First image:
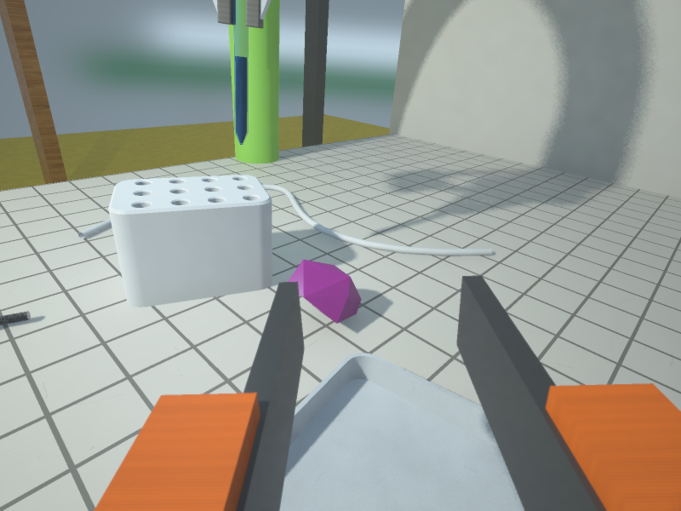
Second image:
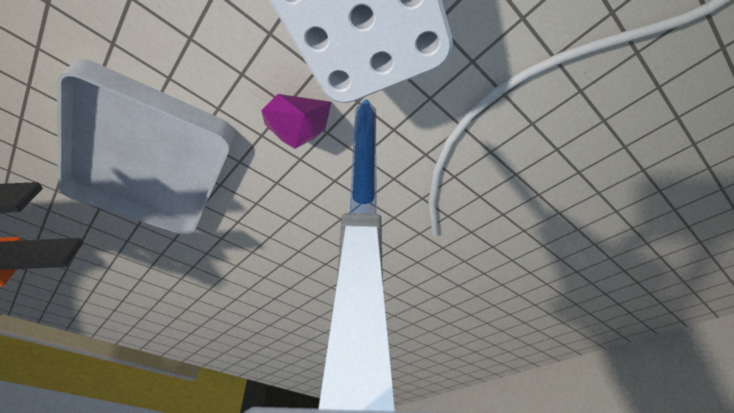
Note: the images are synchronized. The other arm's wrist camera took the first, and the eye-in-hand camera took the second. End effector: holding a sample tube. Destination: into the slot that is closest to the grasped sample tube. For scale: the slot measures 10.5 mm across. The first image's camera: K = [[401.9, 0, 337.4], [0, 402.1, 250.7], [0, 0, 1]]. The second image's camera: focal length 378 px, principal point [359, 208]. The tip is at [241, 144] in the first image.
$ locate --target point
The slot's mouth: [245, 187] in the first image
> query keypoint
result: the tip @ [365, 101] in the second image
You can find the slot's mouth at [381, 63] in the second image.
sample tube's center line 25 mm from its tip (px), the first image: [241, 106]
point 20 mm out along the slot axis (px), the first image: [244, 160]
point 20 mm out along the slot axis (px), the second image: [382, 84]
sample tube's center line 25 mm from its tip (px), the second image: [364, 139]
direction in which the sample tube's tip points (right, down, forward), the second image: [0.03, -0.77, 0.64]
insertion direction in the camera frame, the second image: [0.02, -0.74, 0.67]
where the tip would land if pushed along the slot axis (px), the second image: [366, 63]
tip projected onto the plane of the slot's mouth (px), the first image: [243, 190]

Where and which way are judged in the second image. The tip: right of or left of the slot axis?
left

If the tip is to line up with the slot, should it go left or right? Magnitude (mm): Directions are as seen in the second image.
7.4 mm right

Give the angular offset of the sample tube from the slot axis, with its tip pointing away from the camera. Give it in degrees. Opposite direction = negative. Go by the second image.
-2

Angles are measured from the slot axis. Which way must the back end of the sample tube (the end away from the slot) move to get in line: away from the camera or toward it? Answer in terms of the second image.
Toward it

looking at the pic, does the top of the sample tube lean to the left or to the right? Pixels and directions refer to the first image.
right
